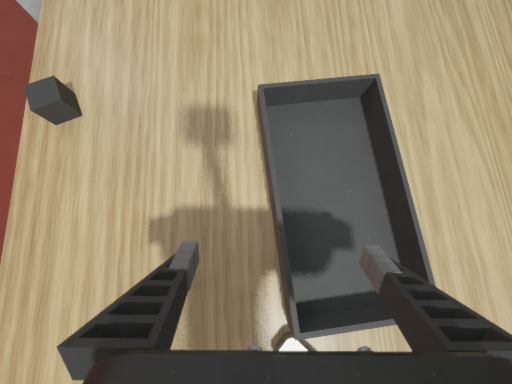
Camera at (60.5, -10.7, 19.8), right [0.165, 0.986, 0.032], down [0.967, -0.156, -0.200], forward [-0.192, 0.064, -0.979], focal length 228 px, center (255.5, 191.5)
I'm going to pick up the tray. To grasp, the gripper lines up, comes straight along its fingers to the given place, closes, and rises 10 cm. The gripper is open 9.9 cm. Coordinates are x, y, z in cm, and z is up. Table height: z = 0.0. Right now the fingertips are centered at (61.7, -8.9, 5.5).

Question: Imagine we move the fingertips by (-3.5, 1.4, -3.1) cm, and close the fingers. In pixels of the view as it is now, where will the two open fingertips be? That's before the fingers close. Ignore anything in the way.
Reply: (220, 199) and (347, 202)

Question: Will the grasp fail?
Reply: No.

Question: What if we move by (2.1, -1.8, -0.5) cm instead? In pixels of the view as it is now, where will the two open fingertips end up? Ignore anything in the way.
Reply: (174, 291) and (337, 293)

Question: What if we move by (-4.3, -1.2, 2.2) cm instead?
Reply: (158, 177) and (339, 182)

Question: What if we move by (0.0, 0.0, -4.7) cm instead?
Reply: (211, 248) and (333, 250)
